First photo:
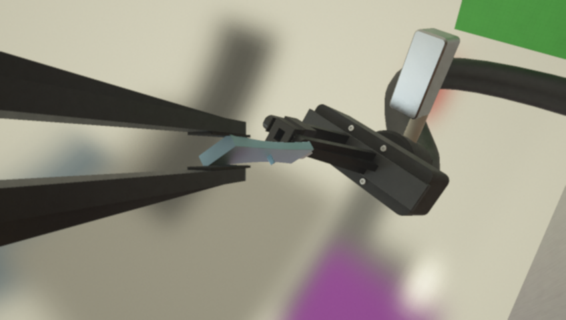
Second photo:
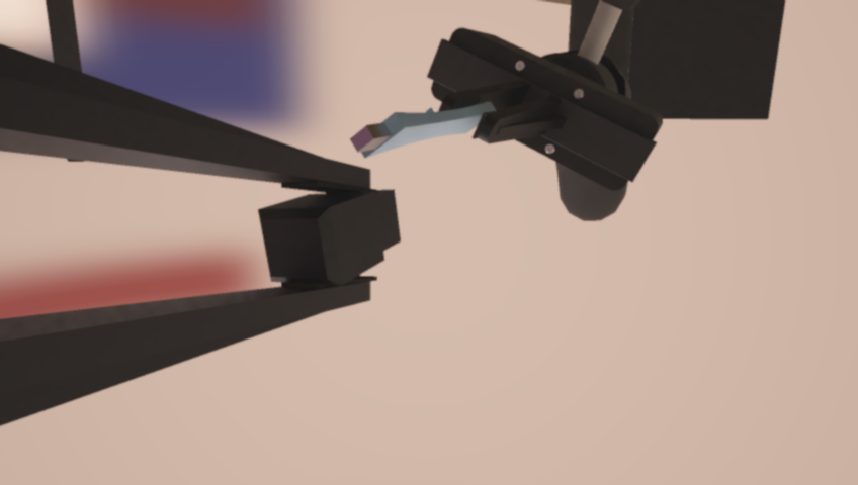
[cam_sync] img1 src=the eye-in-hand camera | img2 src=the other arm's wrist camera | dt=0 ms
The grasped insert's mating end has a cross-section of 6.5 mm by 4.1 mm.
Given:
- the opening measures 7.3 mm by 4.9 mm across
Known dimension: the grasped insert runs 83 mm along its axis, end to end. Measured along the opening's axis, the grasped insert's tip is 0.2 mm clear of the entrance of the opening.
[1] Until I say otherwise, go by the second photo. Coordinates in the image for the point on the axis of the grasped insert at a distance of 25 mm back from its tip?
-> (407, 130)
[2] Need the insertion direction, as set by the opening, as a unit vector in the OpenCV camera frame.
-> [-0.43, 0.25, -0.87]
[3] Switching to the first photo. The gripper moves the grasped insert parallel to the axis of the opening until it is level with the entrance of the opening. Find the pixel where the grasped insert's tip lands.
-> (306, 152)
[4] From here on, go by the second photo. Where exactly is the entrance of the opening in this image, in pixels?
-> (371, 215)
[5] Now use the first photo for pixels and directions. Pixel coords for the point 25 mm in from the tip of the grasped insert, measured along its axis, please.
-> (287, 152)
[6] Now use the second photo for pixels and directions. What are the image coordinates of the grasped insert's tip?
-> (361, 139)
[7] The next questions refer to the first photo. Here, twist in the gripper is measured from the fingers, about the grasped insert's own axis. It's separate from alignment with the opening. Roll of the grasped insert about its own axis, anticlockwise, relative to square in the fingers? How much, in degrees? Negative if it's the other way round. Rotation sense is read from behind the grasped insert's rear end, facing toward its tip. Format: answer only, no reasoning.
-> 31
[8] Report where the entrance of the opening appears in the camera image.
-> (279, 135)
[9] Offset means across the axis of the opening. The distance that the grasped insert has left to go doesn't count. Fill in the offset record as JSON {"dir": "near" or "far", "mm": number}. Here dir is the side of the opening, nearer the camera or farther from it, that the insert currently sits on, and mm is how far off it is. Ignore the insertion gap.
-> {"dir": "near", "mm": 18}
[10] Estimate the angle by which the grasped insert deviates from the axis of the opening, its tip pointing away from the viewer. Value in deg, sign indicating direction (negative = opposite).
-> 0
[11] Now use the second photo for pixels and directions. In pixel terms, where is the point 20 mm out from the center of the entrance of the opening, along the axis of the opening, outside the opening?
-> (406, 200)
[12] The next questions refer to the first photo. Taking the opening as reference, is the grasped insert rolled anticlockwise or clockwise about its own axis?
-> clockwise
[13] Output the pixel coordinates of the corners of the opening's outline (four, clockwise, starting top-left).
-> (279, 127), (285, 131), (279, 142), (273, 138)
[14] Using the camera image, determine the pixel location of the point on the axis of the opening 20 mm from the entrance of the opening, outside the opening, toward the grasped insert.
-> (262, 133)
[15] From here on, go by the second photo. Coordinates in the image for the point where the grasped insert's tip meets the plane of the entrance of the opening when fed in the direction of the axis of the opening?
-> (361, 139)
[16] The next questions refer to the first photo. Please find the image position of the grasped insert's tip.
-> (306, 152)
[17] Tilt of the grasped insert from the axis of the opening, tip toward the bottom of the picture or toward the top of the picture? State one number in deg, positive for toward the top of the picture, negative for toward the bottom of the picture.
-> 0
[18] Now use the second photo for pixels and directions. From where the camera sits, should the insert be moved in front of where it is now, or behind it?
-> behind
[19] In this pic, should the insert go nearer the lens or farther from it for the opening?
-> Farther
